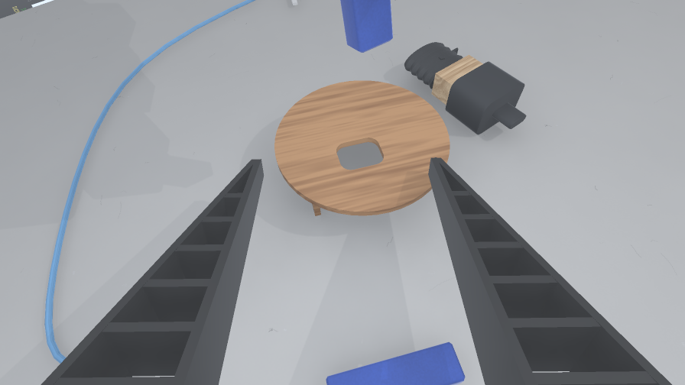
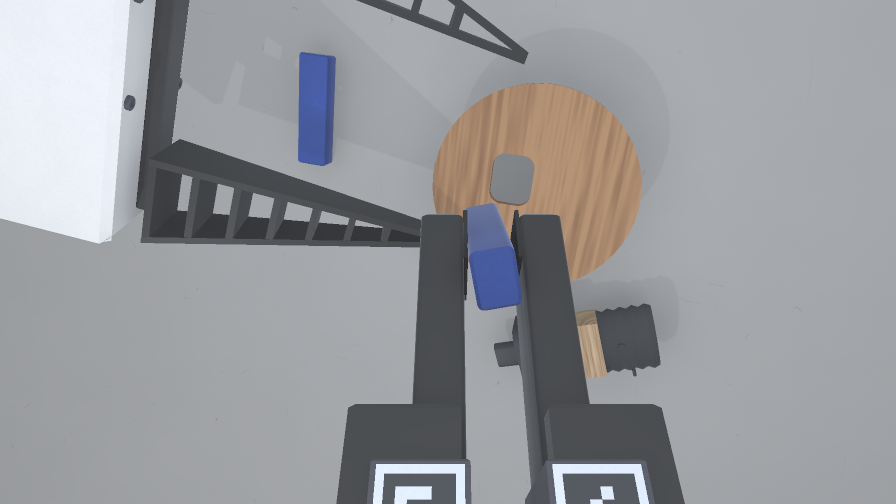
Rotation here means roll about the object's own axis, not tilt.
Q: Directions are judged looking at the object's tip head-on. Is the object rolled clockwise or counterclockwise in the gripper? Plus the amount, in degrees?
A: clockwise, 10 deg
